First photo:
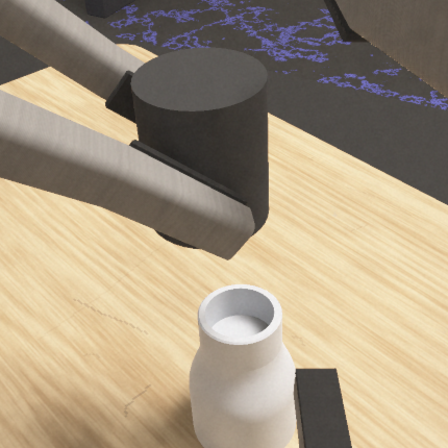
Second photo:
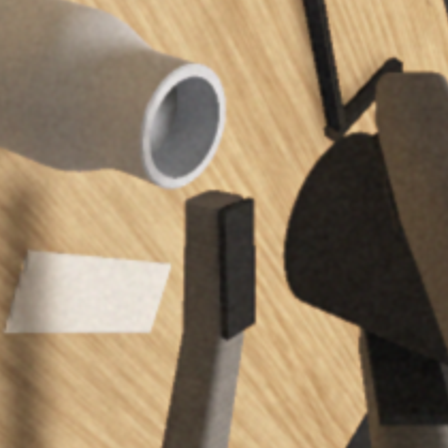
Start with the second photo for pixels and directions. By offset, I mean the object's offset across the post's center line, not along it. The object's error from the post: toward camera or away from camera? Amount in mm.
Toward camera, 3.6 mm.

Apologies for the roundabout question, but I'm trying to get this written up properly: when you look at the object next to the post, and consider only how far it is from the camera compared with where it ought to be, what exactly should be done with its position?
Move it farther from the camera

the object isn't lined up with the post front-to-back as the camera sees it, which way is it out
forward, toward the camera

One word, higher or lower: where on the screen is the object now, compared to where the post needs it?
lower

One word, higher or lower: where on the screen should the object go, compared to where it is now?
higher
